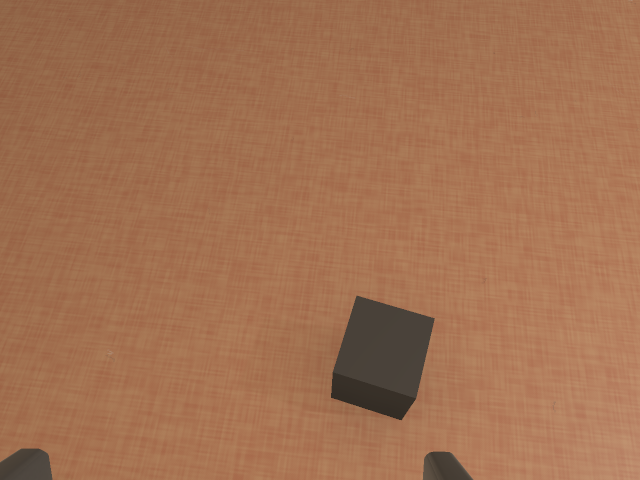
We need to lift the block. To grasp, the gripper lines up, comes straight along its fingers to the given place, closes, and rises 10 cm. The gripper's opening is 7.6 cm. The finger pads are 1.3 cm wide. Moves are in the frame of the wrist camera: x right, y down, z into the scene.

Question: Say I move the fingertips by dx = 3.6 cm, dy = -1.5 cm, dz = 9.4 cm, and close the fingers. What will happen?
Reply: It's held firmly, and lifts cleanly.

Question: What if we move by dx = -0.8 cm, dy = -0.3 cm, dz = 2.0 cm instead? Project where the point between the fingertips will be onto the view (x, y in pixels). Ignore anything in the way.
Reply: [217, 428]

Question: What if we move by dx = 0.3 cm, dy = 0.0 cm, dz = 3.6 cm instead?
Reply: [270, 417]

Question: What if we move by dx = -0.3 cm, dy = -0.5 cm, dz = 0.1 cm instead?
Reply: [222, 448]

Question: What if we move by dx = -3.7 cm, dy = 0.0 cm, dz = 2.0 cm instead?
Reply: [96, 439]

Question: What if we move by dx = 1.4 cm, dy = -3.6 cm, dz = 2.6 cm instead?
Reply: [307, 287]

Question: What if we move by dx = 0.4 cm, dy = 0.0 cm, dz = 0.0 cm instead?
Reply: [255, 474]
